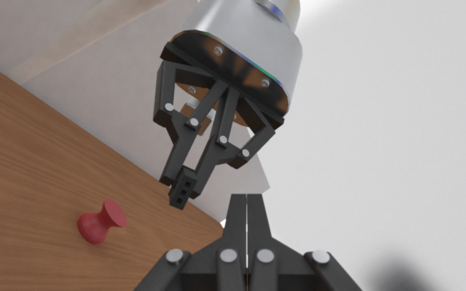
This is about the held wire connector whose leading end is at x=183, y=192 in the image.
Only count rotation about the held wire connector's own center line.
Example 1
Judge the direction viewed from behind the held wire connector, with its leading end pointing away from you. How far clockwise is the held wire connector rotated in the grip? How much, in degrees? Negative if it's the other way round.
4.2
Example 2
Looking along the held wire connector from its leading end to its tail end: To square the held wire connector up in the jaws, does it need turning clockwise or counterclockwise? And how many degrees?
4.2 degrees clockwise
